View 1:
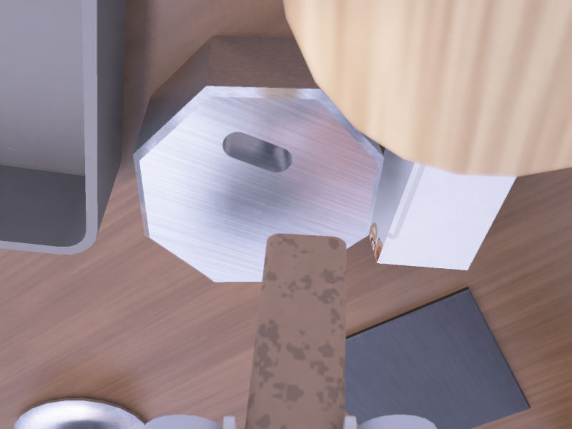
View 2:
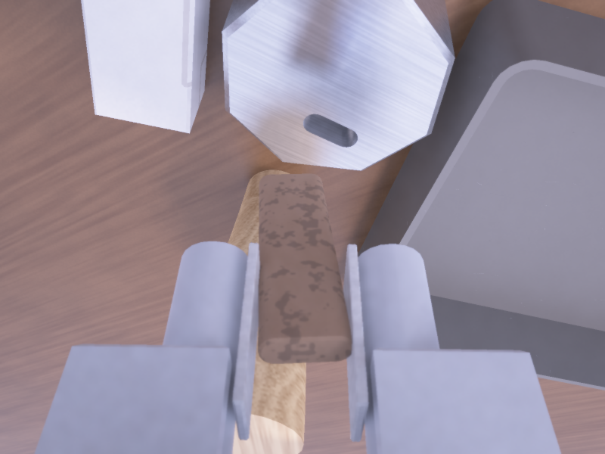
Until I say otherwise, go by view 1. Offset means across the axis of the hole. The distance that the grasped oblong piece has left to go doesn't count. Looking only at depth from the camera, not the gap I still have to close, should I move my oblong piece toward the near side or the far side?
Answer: Toward the near side.
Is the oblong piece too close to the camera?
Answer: No.
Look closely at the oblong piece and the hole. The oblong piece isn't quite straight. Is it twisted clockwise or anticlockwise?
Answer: anticlockwise
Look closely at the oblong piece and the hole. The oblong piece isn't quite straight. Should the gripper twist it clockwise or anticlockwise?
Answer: clockwise
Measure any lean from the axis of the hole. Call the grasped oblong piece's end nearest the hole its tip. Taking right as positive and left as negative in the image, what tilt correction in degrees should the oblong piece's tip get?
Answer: -9°
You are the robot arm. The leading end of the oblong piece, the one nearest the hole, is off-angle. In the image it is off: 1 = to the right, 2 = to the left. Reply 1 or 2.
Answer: 1
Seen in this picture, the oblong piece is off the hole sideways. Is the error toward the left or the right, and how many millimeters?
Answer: Toward the right, 8 mm
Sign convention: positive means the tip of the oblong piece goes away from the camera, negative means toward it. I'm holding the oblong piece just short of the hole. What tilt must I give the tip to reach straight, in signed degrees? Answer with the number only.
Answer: 16
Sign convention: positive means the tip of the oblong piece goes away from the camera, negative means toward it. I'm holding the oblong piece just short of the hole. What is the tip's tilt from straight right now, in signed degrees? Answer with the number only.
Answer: -16
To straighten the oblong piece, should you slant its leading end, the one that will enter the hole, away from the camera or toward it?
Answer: away
